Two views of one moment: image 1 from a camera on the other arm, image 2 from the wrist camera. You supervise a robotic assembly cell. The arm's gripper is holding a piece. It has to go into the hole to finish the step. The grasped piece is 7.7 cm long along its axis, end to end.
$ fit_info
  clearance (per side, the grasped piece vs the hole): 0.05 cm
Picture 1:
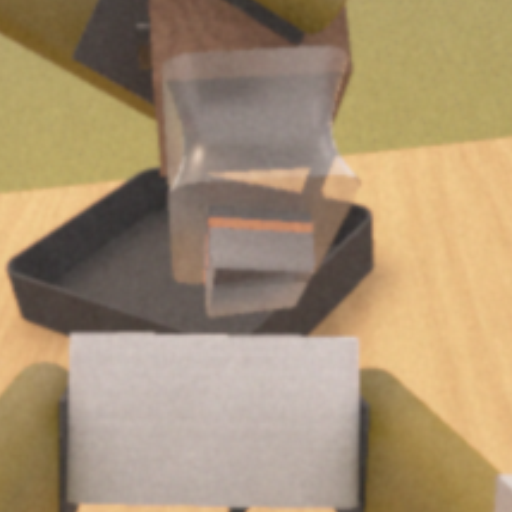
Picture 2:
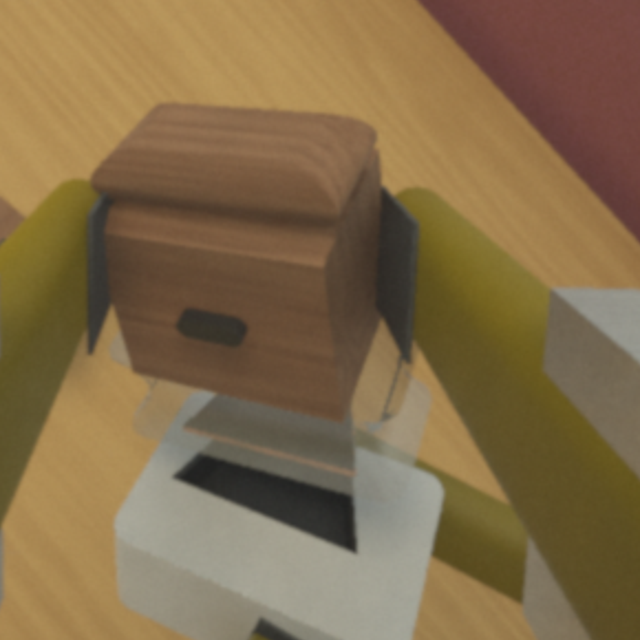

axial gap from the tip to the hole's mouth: 8.4 mm
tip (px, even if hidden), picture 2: (284, 440)
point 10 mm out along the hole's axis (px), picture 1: (241, 283)
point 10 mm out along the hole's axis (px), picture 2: (280, 445)
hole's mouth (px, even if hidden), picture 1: (241, 339)

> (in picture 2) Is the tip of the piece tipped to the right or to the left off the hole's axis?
right

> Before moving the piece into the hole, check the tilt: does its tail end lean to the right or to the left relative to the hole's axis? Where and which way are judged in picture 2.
left
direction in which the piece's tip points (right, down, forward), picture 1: [0.05, 0.97, -0.24]
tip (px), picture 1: (257, 292)

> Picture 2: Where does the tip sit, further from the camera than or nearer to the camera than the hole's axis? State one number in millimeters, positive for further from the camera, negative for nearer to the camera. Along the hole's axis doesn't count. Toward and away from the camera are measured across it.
2.6
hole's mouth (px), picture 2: (276, 476)
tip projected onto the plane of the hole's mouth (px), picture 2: (281, 466)
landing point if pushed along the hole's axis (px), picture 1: (256, 340)

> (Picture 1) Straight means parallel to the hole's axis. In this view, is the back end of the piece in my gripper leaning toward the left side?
Yes

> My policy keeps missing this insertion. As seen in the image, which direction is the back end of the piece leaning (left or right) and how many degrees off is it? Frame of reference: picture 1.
Left, 4.6 degrees
